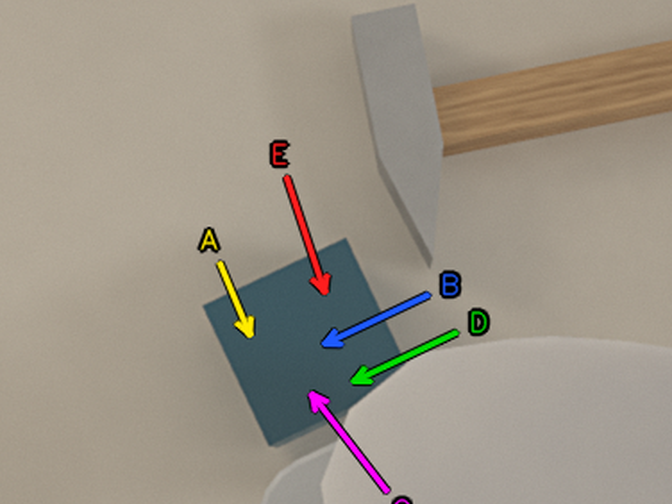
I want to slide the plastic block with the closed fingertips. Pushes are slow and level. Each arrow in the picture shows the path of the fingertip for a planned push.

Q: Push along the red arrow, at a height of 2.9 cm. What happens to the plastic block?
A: It slides, and turns clockwise by about 10° (seen from above).
